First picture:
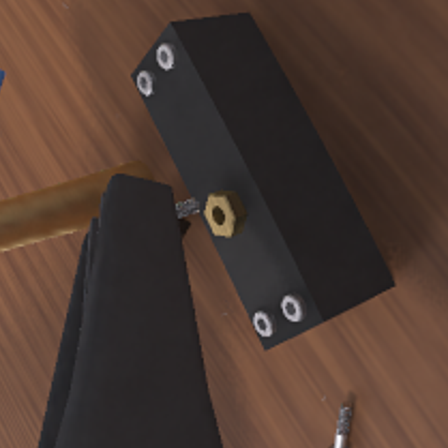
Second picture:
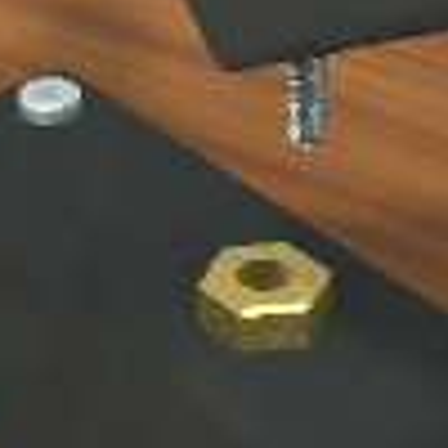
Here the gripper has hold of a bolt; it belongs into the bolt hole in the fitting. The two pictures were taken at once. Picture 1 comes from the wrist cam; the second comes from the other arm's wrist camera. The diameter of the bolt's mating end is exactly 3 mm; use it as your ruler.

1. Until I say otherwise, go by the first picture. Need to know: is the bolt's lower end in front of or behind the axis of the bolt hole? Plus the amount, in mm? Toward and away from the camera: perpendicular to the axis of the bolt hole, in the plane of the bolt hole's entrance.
5.4 mm in front

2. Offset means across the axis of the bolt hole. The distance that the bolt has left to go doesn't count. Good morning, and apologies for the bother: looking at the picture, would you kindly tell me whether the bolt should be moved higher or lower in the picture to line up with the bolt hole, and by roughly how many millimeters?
Lower, by 3.5 mm

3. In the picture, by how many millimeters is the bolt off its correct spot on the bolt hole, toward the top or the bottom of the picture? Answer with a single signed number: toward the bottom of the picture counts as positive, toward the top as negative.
-3.5 mm

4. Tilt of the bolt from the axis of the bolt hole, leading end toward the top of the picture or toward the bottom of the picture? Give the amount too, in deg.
1 degree up

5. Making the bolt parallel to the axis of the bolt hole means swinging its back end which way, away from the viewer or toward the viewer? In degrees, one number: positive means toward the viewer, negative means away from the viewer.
1
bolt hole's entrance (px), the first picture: (218, 215)
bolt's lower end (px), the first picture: (194, 205)
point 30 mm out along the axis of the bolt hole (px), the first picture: (99, 254)
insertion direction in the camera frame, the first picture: [0.83, -0.24, 0.49]
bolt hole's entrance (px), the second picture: (264, 274)
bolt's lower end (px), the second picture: (307, 136)
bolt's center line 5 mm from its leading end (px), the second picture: (307, 79)
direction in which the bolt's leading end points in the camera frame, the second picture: [0.04, 0.85, 0.53]
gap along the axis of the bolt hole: 9.0 mm
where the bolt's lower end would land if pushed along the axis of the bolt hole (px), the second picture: (306, 234)
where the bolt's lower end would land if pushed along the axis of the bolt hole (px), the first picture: (228, 194)

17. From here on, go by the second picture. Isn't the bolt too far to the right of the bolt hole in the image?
Yes
